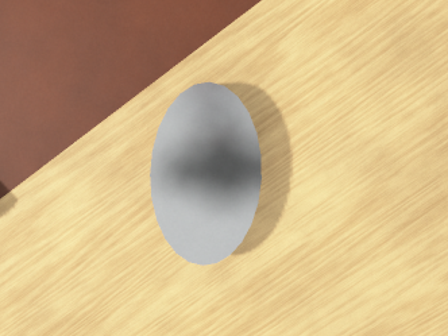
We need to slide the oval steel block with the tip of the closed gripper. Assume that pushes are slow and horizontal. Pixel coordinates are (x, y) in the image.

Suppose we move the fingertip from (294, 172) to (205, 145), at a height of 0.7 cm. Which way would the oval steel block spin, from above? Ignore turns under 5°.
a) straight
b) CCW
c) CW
b
